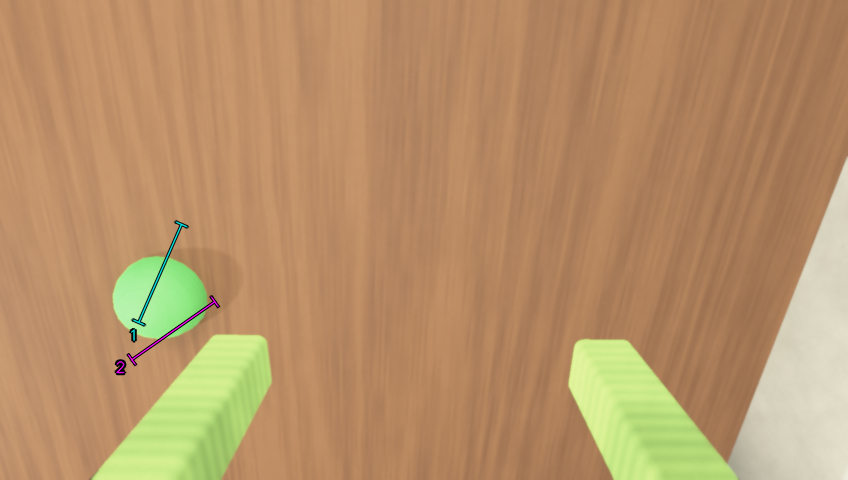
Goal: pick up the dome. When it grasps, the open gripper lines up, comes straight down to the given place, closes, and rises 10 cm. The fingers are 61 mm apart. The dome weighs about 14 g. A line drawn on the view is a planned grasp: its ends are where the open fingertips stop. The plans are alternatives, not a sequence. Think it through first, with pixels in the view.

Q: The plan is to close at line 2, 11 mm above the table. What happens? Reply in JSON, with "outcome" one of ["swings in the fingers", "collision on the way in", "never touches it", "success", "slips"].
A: Open fingertips: (131, 359) and (214, 301)
Way in: clear.
The fingers overlap it by 8 mm from their tips.
They meet a corner or a slope.
That's too steep for friction to hold.
Answer: {"outcome": "slips"}

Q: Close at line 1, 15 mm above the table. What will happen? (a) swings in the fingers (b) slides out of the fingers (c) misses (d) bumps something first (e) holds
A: Open fingertips: (138, 322) and (181, 224)
Way in: a finger hits the dome at (133, 328).
Answer: d
